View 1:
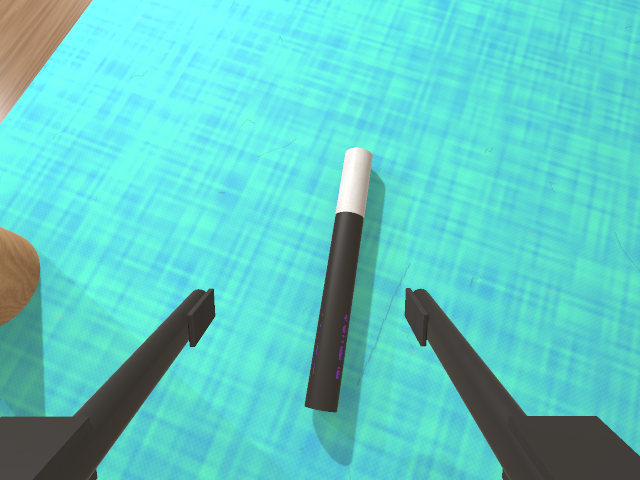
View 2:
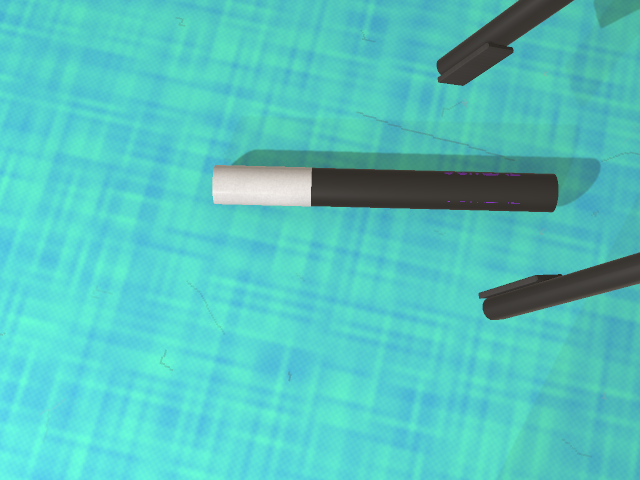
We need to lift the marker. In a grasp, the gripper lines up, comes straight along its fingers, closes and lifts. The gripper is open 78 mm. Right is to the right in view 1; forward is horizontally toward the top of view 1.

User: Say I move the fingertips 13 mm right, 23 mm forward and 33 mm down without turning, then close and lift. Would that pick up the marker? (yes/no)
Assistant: no
